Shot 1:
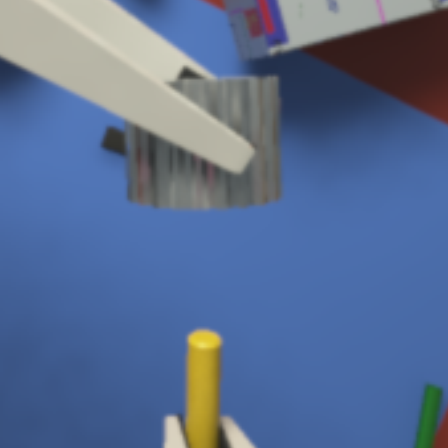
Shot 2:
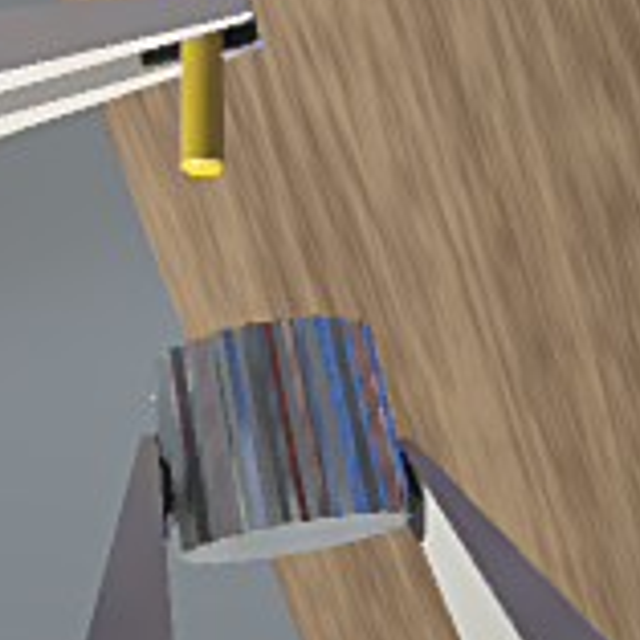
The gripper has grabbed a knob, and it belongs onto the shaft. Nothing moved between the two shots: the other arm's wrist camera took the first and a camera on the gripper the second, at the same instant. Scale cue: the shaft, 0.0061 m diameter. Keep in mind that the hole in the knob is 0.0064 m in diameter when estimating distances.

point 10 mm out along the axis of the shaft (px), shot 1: (206, 284)
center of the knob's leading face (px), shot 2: (260, 351)
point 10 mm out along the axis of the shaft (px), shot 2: (204, 242)
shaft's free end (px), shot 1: (204, 336)
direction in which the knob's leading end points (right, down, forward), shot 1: [0.04, 1.00, 0.00]
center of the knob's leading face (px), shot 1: (204, 197)
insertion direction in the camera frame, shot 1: [0.00, 0.99, 0.16]
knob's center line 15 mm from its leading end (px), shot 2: (284, 477)
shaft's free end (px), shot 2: (203, 169)
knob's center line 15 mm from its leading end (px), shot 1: (201, 116)

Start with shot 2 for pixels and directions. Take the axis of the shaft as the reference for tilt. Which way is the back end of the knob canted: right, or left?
It's canted right.

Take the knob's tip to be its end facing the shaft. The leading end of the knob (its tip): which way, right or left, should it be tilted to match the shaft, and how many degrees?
Right, 9°
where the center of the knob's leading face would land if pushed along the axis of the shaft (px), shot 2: (254, 167)
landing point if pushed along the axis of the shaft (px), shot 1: (201, 319)

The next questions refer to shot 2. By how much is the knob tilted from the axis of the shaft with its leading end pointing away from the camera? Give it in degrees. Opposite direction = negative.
3

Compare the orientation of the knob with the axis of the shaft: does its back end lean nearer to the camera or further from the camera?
nearer

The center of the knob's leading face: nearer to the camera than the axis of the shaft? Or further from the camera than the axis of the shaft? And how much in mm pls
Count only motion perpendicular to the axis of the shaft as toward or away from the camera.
0.6 mm nearer

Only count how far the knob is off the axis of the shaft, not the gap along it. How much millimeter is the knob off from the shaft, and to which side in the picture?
7.0 mm to the right

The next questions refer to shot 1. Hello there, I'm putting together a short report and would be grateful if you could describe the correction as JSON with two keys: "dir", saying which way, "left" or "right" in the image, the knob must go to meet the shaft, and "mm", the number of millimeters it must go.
{"dir": "right", "mm": 0.7}

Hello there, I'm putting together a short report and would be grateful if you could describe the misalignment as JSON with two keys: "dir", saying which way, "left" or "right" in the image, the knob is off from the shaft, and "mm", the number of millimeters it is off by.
{"dir": "left", "mm": 0.7}
